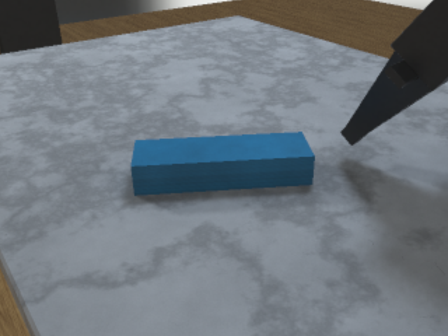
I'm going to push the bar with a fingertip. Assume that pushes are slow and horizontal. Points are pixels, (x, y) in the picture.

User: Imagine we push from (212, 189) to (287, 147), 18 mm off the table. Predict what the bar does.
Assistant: It slides, and turns counterclockwise by about 25° (seen from above).
